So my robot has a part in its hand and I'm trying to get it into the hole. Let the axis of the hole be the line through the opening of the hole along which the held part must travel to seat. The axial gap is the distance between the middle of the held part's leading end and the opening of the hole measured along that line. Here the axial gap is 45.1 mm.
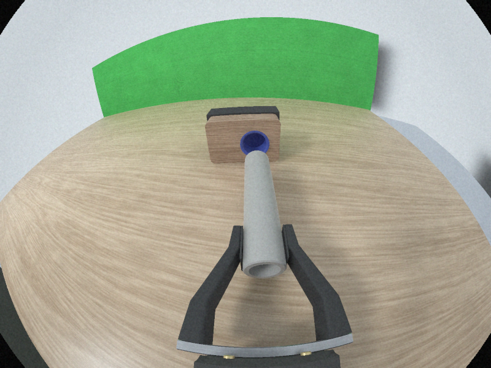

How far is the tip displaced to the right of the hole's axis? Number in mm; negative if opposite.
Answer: +1

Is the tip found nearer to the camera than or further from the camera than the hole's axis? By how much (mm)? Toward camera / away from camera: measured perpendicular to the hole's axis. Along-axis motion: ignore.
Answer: nearer, 1 mm

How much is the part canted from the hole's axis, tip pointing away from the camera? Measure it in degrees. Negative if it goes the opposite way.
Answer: 0.0

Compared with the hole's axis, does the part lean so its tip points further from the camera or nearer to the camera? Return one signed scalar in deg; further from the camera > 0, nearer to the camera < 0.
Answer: 0.0
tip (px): [256, 161]
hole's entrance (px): [254, 144]
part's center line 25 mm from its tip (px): [257, 173]
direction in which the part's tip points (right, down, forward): [0.01, -0.62, 0.78]
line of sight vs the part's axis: 31.1 degrees
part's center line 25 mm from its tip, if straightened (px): [257, 173]
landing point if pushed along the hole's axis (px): [255, 143]
